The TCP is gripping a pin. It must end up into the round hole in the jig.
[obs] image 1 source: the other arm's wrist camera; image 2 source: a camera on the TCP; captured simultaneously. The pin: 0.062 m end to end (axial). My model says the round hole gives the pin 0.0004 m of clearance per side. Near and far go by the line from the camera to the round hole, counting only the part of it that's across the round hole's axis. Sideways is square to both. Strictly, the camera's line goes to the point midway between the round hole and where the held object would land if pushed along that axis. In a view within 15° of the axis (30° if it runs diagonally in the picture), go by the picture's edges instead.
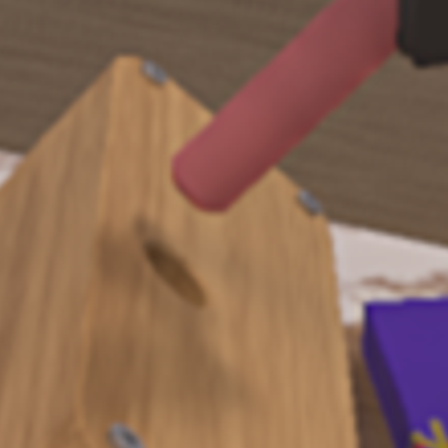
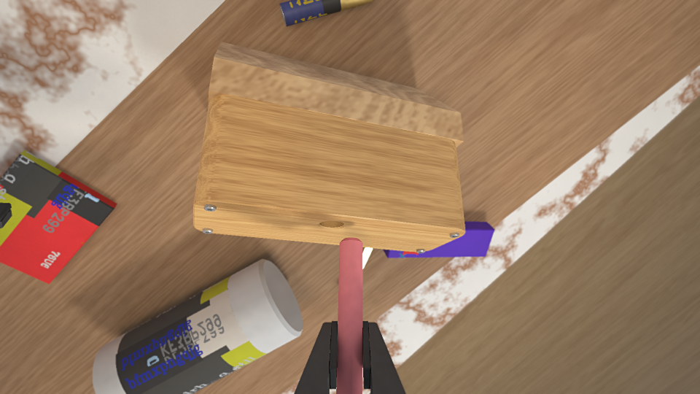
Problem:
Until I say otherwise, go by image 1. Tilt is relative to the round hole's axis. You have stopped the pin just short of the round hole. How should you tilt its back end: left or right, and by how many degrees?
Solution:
Left, 1.6°

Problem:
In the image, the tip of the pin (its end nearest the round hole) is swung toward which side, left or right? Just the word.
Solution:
left

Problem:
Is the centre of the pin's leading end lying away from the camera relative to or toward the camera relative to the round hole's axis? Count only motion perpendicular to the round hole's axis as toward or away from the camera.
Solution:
Away

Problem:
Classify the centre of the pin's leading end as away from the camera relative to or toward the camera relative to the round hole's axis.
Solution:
Away
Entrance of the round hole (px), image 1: (178, 273)
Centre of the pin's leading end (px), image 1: (190, 193)
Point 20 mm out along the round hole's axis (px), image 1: (300, 151)
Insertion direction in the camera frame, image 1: [-0.65, 0.65, 0.38]
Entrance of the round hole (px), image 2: (331, 225)
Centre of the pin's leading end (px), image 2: (351, 239)
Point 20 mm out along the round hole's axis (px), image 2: (330, 277)
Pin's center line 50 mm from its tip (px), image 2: (349, 385)
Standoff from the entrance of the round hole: 0.006 m
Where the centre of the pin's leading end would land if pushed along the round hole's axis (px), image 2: (351, 224)
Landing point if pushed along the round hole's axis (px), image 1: (155, 228)

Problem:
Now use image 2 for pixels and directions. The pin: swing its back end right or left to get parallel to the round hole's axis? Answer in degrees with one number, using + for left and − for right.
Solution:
-0.7

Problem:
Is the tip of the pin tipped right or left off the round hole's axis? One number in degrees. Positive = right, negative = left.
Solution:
+0.7
